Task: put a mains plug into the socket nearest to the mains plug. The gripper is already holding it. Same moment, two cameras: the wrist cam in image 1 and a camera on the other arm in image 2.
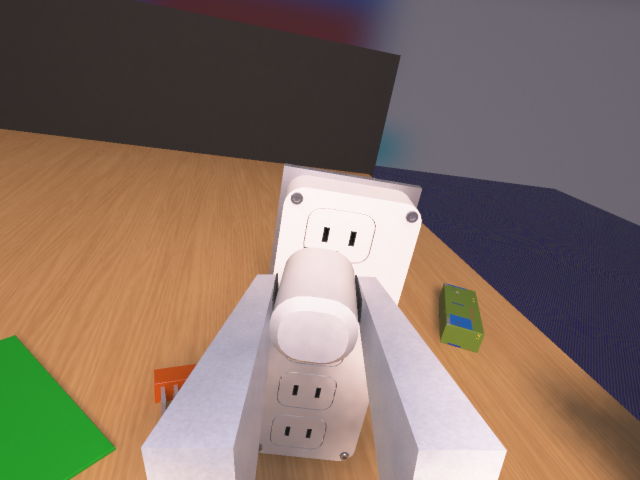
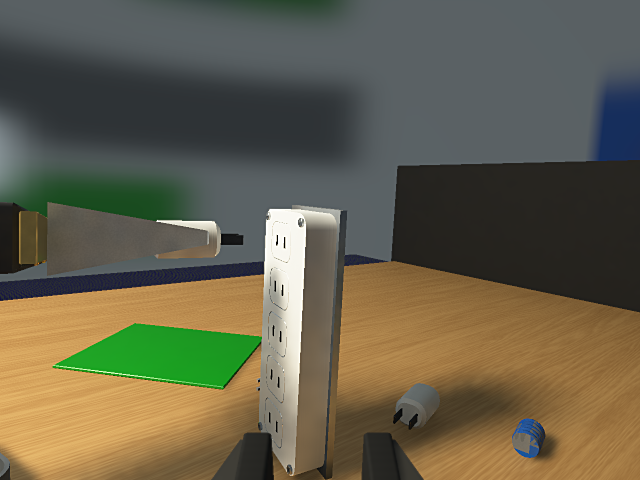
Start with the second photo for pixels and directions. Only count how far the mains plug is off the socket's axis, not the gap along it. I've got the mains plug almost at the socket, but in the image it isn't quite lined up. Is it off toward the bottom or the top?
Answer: top

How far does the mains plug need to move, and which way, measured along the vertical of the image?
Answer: 1.9 mm toward the bottom

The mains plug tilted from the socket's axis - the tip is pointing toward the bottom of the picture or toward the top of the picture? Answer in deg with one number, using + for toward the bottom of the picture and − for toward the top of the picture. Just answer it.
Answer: 1

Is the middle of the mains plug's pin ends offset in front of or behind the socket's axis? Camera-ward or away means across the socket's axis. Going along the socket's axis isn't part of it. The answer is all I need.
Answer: behind

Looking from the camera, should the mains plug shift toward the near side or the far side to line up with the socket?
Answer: Near side

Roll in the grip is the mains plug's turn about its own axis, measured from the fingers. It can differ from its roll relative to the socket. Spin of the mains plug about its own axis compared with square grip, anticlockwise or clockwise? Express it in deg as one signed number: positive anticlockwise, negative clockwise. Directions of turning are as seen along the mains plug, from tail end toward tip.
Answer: -5

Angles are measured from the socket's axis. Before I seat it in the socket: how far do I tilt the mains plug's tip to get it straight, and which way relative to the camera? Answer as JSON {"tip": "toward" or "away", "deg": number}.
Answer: {"tip": "away", "deg": 4}

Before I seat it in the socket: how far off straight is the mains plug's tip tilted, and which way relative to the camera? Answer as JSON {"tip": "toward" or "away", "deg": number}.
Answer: {"tip": "toward", "deg": 4}
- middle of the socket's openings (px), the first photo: x=339, y=236
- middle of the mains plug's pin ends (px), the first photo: x=320, y=255
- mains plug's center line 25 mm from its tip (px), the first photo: x=317, y=286
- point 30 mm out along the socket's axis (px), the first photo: x=343, y=266
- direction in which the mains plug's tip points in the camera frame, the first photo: [0.04, -0.39, 0.92]
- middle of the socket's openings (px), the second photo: x=280, y=241
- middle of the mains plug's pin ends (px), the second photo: x=240, y=239
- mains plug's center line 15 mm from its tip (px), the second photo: x=218, y=239
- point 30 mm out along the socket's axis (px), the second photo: x=237, y=242
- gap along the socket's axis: 24.6 mm
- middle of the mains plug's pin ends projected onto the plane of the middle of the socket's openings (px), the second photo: x=275, y=238
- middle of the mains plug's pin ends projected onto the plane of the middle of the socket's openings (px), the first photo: x=319, y=232
